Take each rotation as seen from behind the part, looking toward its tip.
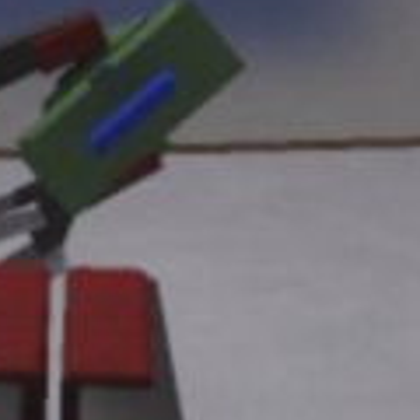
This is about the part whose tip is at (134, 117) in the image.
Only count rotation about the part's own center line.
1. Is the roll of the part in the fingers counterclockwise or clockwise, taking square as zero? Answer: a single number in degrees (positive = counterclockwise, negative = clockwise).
-17
